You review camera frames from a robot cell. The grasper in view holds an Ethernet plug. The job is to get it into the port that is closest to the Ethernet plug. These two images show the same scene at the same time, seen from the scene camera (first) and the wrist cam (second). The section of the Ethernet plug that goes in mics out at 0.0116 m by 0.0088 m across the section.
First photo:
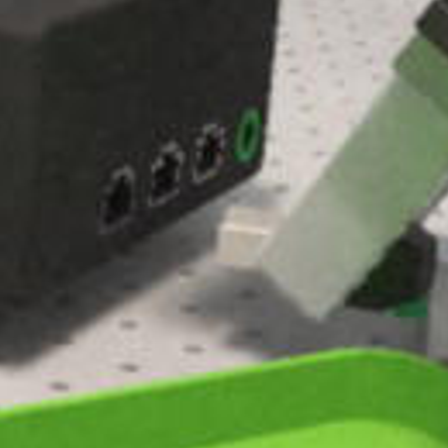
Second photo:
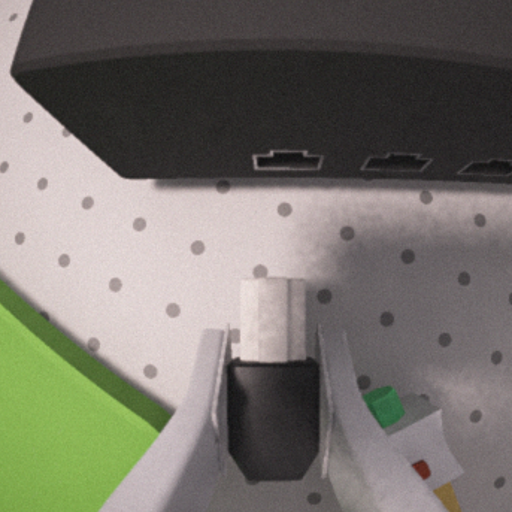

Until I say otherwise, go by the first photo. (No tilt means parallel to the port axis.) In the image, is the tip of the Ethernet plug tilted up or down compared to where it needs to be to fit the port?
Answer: down

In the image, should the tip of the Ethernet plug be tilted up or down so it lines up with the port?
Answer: up

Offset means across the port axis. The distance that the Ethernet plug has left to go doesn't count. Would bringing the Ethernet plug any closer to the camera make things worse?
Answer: Yes

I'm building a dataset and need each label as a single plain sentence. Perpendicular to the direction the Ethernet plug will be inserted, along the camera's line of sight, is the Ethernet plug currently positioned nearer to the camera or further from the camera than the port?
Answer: It is positioned nearer to the camera.

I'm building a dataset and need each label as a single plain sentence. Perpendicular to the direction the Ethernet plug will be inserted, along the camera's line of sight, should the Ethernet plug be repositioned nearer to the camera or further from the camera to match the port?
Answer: It should be repositioned further from the camera.

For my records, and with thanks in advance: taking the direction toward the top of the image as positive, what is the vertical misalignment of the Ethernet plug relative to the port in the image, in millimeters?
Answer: -2.1 mm

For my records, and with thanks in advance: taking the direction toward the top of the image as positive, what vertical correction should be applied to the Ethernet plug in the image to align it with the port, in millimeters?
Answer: +2.1 mm
